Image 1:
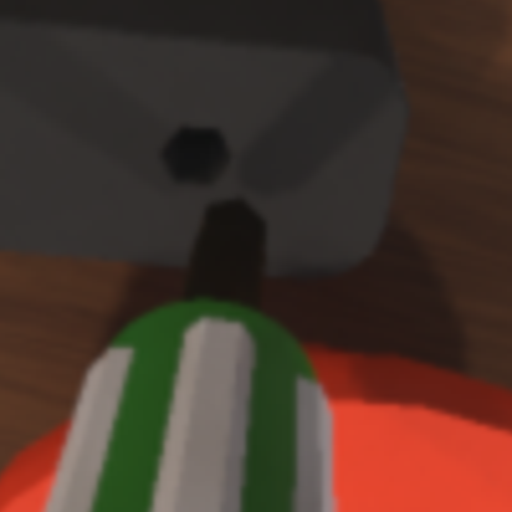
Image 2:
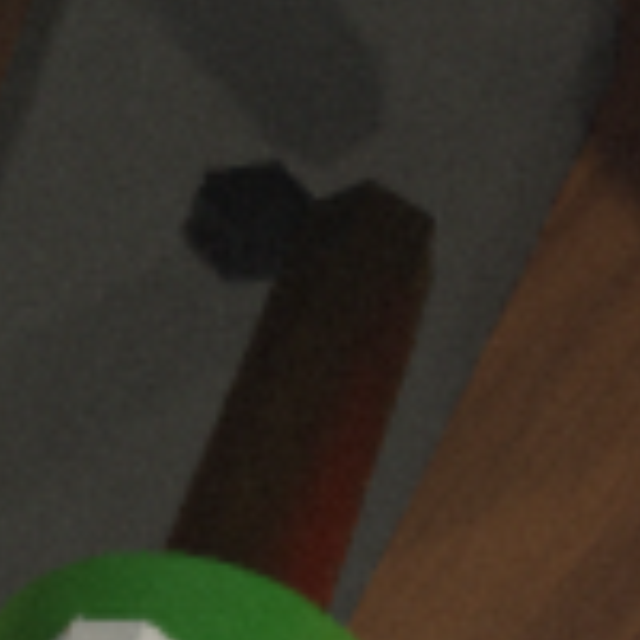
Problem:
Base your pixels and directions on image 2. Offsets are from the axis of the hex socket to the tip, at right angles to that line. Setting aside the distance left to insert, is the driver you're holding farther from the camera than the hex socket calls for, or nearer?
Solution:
Nearer
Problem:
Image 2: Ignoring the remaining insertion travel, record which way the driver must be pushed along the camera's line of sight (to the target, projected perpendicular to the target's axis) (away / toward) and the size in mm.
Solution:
Away, 2.8 mm
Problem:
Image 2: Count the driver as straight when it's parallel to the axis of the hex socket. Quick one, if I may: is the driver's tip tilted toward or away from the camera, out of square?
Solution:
Toward
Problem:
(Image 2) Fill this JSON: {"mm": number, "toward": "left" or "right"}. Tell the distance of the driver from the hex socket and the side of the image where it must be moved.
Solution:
{"mm": 7.9, "toward": "left"}
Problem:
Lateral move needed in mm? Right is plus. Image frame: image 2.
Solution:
-7.9 mm
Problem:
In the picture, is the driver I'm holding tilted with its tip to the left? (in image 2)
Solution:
No
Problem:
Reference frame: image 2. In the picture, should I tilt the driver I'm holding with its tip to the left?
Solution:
Yes
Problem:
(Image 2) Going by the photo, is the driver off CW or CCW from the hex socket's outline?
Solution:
It's off 21° CCW.
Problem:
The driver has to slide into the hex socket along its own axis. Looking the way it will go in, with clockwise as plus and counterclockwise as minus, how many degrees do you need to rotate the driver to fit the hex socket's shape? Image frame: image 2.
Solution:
+21°
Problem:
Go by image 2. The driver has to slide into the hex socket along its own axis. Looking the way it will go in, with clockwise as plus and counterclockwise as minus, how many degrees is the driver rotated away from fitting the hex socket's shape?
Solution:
-21°
